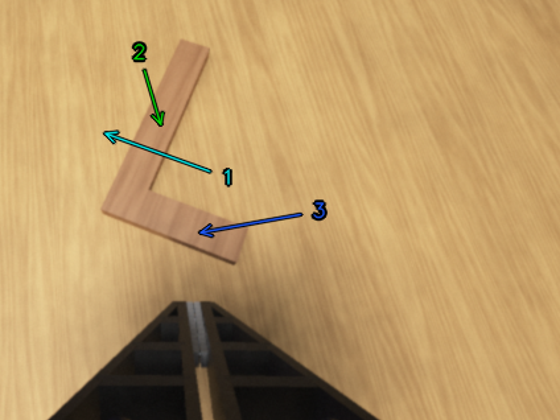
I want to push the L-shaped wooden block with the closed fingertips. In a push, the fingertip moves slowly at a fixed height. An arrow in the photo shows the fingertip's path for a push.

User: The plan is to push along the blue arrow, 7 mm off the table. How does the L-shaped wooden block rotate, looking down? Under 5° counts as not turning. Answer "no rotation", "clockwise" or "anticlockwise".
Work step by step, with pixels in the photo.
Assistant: The push goes from (300, 214) to (200, 232).
In the photo, it goes mostly left.
The center of mass is at (168, 156).
The push's line passes below the center of mass.
Pushing left, below the center of mass, turns it clockwise.
Answer: clockwise
